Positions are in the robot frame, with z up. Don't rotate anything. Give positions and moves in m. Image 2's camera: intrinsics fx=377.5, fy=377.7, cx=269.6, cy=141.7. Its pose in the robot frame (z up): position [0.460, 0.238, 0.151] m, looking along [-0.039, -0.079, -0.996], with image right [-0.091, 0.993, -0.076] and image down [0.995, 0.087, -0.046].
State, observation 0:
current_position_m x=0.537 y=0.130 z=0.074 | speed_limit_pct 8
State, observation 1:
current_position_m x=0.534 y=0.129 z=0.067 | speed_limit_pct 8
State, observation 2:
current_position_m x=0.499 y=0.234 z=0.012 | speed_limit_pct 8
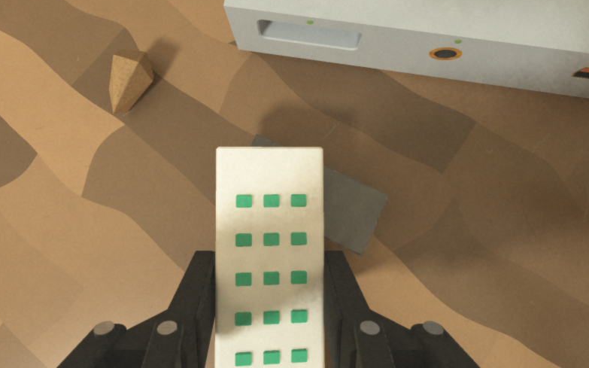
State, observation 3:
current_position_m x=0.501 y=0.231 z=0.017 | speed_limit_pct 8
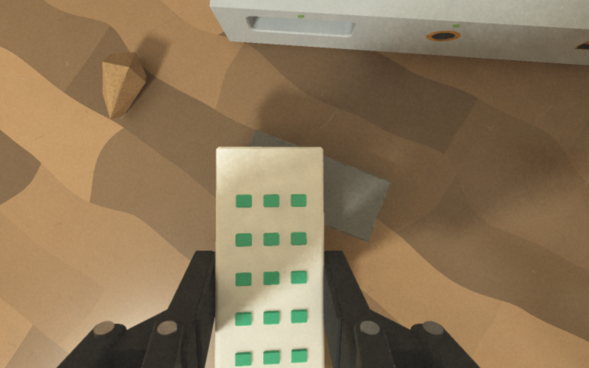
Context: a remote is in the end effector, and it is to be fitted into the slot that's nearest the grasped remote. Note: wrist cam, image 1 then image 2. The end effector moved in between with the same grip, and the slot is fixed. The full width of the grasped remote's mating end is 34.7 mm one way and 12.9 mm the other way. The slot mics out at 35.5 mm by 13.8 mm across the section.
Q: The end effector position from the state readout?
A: x=0.501 y=0.231 z=0.017
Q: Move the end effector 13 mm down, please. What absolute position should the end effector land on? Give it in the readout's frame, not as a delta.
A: x=0.501 y=0.231 z=0.004
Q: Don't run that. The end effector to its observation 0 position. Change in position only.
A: x=0.036 y=-0.101 z=0.057
